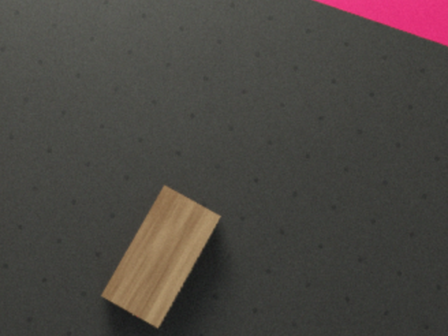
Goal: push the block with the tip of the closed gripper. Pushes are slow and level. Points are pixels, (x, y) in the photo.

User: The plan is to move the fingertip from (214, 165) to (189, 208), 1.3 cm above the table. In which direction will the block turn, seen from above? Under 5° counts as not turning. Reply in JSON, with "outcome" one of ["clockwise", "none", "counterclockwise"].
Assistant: {"outcome": "none"}
